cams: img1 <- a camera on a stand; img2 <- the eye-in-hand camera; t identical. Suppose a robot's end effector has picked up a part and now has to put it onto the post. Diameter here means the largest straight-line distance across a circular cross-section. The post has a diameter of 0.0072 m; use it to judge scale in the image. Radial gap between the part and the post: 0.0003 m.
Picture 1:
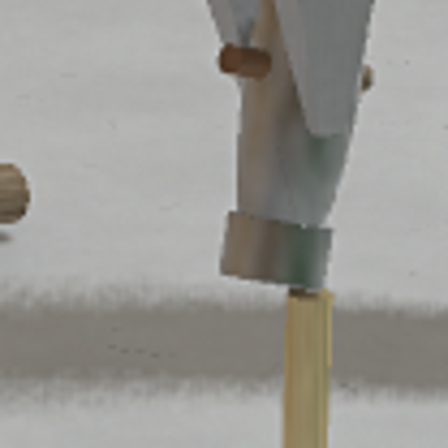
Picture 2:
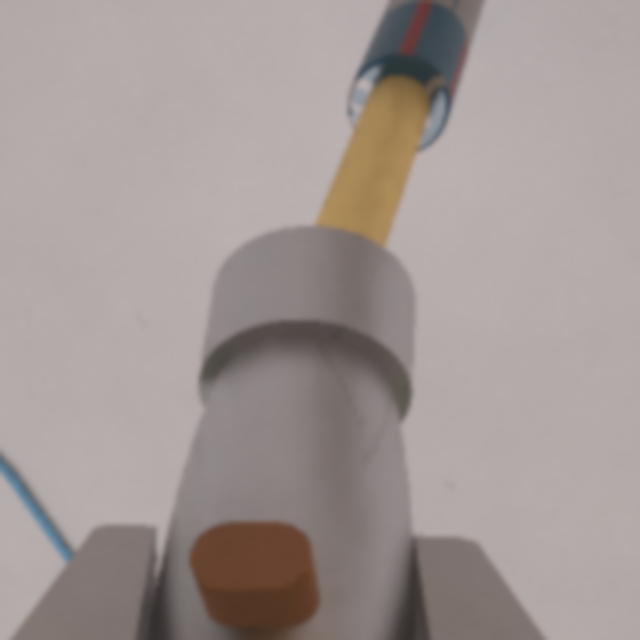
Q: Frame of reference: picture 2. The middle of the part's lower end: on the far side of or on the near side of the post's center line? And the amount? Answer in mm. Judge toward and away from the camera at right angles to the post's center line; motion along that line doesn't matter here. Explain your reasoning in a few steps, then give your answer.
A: Picture 2: leading end at x=312, y=301, post at x=307, y=349
Picture 1: leading end at x=271, y=281, post at x=309, y=293
Let g be the gap along the axis, d the offset away from picture 2's camera, and s the offset to the right in picture 2
s ≈ -1.0 mm
In picture 2 it looks -3.6 mm out along the axis: 0.61 g + 0.79 d + 0.01 s = -3.6
In picture 1 it looks 1.5 mm out along the axis: 0.96 g + 0.05 d + 0.28 s = 1.5
Solving: g = 2.2 mm, d = -6.2 mm
Final answer: 6.2 mm to the near side
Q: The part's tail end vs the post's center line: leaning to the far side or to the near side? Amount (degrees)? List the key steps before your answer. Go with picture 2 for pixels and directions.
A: Leading end at x=312, y=301
30 mm back along its center line: x=281, y=628
If it were straight, that would be at x=211, y=564
The difference has a component of 46.7 px to the far side
At about 9.74 px/mm, that's 46.7 / 9.74 = 4.8 mm
Its tail end leans asin(4.8 / 30) = 9° that way, so its leading end points to the near side
Final answer: 9° to the far side
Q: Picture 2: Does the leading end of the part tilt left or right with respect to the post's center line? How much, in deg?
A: 11° left
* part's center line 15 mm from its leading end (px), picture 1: x=286, y=184
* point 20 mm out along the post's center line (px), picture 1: x=314, y=166
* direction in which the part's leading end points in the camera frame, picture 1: [-0.16, 0.98, 0.11]
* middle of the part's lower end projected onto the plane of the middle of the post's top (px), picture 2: x=318, y=287
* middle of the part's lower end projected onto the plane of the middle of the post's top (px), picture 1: x=270, y=295
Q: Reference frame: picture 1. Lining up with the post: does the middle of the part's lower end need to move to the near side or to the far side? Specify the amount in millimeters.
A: 2.0 mm to the far side
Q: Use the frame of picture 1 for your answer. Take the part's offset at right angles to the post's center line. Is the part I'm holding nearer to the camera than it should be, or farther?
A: It's nearer than it should be.
